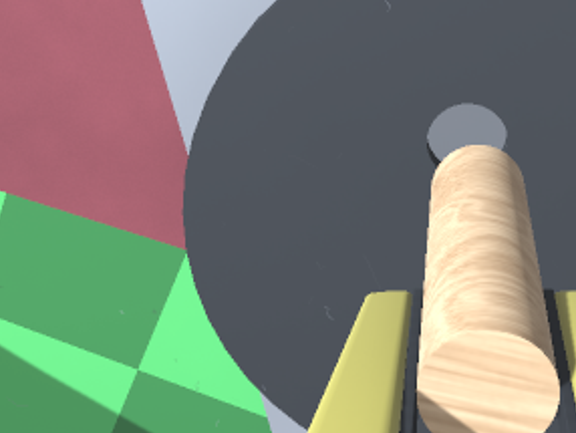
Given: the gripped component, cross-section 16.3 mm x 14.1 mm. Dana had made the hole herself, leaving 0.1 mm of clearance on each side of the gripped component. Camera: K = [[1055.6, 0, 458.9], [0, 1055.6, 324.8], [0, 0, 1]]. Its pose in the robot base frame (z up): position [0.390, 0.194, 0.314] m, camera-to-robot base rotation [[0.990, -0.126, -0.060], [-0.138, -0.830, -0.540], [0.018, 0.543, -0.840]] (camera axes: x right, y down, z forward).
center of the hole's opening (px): (467,142)
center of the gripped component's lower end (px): (478,190)
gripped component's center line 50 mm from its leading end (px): (485,338)
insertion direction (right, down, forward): [-0.02, -0.54, 0.84]
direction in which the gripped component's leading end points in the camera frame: [0.00, -0.44, 0.90]
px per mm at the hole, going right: 5.7
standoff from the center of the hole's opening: 29 mm
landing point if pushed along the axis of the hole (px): (472,117)
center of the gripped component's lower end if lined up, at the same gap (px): (472,217)
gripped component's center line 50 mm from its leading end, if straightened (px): (492,385)

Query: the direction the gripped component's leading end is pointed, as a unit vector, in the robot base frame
[0.00, -0.12, -0.99]

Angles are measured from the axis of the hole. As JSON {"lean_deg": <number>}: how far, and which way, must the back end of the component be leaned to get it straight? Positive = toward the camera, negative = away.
{"lean_deg": -7}

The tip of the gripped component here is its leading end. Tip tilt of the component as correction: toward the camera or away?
As correction, the tip should be tilted 7° toward the camera.

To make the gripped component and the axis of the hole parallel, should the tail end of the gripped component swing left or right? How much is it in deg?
right, 1°

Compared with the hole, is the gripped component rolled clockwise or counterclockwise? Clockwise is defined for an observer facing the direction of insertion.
clockwise

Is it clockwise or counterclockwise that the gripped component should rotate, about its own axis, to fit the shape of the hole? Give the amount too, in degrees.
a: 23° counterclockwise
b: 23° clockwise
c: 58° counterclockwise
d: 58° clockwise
a

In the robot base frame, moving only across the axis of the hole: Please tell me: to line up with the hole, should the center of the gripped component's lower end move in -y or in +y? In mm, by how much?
-y, 4 mm

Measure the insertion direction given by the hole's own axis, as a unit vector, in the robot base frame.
[0.00, 0.00, -1.00]

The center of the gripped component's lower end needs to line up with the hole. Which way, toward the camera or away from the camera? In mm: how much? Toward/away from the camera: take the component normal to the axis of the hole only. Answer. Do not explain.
away, 5 mm

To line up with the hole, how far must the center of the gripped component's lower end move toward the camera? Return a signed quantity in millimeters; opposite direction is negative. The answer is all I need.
-5

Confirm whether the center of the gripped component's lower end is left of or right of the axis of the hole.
right

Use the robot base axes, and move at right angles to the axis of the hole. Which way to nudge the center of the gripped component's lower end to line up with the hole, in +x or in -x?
-x
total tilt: 7°
